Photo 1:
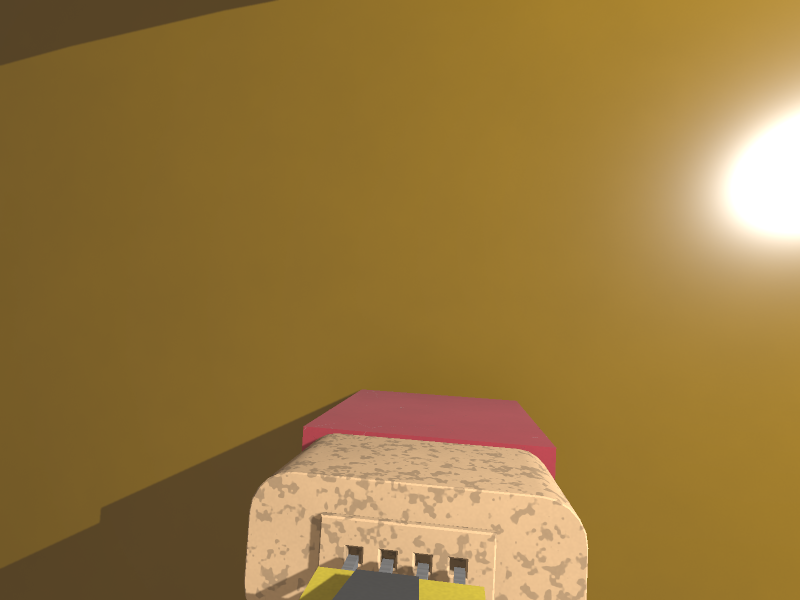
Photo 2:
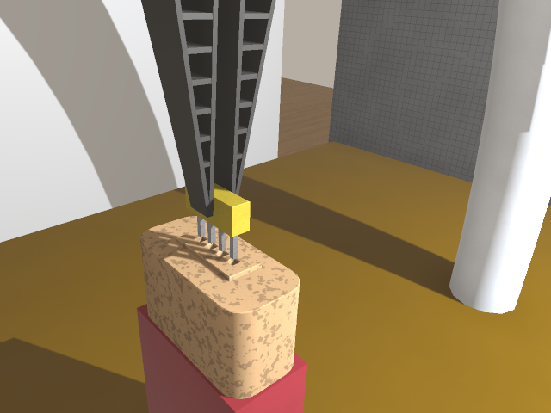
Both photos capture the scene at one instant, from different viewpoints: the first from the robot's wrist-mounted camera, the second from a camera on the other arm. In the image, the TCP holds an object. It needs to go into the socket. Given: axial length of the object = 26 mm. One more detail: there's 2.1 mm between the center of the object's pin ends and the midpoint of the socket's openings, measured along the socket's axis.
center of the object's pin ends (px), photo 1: [405, 566]
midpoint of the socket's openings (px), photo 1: [404, 562]
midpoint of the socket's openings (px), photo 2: [216, 249]
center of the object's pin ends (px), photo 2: [217, 246]
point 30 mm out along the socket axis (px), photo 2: [215, 186]
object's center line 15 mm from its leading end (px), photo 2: [216, 215]
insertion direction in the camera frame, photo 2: [-0.04, 0.90, 0.44]
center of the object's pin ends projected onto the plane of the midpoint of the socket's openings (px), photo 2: [217, 250]
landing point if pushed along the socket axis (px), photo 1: [406, 562]

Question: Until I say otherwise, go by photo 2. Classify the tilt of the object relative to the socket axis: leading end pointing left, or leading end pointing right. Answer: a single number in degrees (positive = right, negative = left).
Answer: 0.2

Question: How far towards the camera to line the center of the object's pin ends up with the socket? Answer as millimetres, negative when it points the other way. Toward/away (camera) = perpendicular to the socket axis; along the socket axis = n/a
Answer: -0.3

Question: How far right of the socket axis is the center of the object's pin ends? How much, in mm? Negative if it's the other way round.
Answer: 0.2
